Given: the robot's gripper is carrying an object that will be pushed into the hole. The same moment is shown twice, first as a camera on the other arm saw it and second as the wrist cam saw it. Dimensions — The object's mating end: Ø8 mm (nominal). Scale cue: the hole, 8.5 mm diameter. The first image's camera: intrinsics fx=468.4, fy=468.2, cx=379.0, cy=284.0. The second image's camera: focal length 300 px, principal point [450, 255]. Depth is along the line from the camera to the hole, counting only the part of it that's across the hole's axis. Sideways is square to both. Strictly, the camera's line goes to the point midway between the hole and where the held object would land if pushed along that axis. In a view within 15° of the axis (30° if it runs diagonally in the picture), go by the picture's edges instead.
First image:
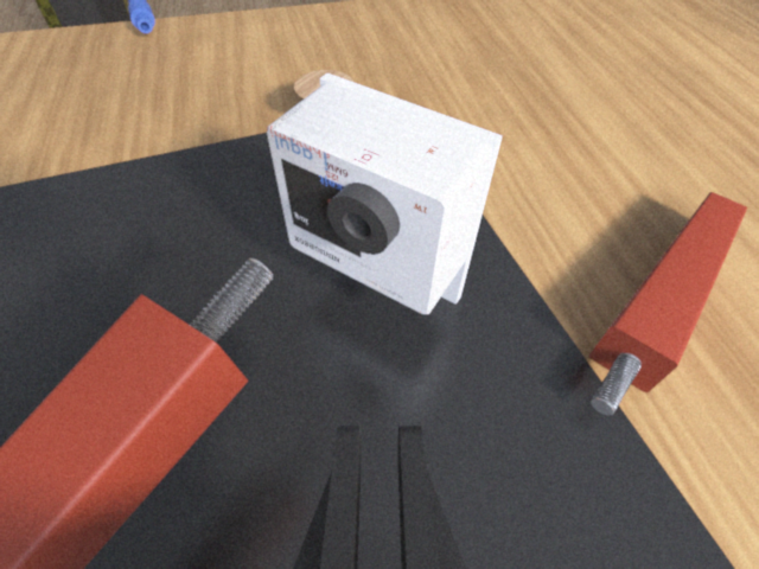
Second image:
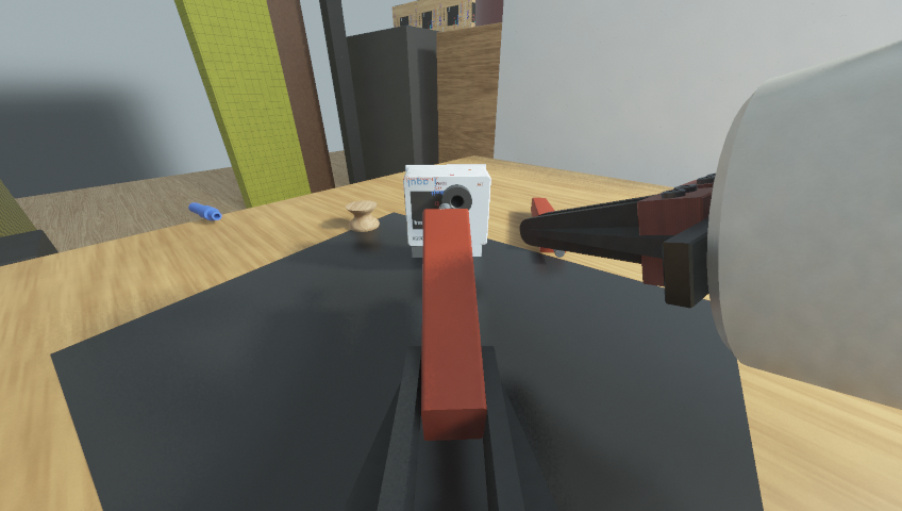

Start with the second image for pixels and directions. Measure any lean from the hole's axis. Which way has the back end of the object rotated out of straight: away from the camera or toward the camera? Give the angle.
Away from the camera, 6°
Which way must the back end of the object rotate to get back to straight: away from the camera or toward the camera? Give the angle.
Toward the camera, 6°
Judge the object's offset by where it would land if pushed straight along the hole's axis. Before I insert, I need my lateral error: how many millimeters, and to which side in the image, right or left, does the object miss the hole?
8.0 mm, left
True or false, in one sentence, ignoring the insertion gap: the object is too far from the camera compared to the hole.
False, it is not too far from the camera.
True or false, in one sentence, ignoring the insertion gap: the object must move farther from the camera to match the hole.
True, it must move farther from the camera.
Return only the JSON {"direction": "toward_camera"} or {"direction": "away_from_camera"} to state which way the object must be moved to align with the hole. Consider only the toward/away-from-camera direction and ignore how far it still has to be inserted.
{"direction": "away_from_camera"}
